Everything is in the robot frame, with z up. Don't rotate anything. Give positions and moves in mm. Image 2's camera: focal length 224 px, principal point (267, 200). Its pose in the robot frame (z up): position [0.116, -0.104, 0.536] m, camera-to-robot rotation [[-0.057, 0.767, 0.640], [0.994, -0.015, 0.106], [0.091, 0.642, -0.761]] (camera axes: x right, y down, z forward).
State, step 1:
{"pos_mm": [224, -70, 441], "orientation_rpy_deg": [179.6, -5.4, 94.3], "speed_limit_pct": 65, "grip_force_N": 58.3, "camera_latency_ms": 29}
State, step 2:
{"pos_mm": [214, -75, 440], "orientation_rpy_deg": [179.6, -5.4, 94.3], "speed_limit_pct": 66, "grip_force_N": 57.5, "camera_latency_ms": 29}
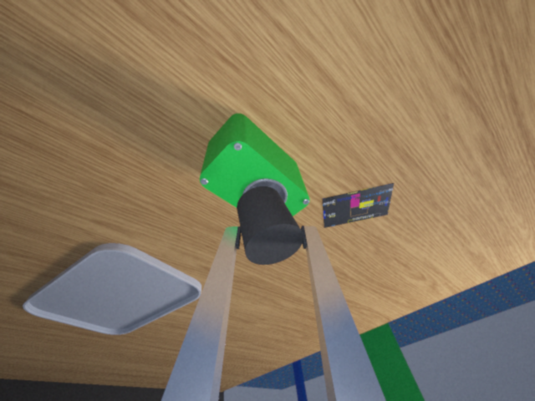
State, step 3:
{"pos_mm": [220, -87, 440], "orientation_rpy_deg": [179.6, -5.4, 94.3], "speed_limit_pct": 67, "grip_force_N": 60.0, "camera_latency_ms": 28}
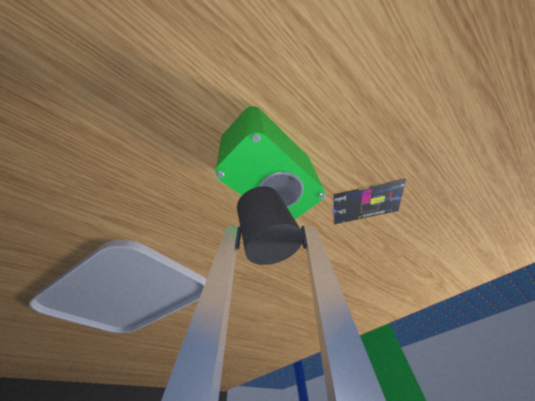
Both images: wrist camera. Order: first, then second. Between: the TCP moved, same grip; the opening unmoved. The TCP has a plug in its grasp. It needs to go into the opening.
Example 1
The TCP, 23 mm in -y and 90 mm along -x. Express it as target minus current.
[-90, -23, 0]

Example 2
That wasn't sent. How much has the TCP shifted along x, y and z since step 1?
[-4, -17, -1]
